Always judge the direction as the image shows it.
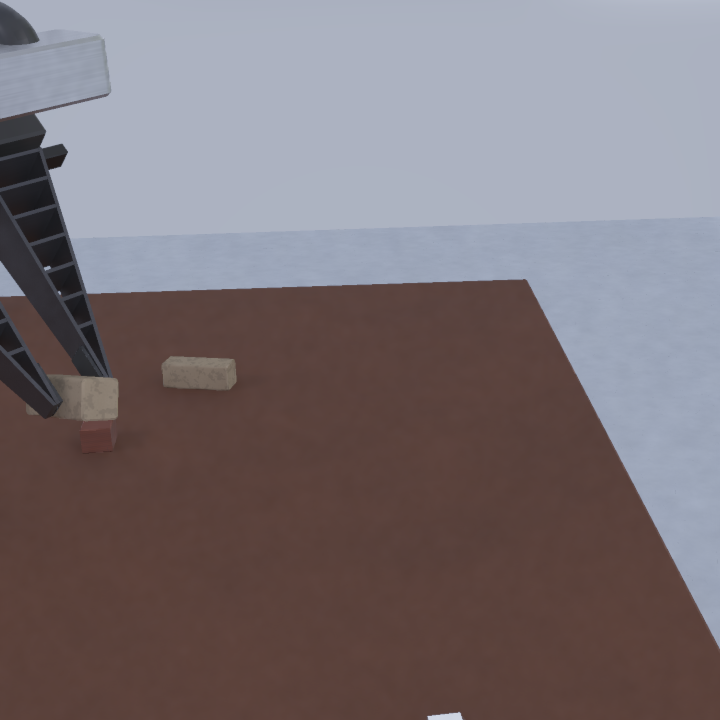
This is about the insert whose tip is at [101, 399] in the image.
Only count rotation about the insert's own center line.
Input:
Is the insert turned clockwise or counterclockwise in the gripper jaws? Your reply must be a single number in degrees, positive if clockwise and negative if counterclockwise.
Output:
20
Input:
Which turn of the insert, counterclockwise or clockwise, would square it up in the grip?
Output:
counterclockwise
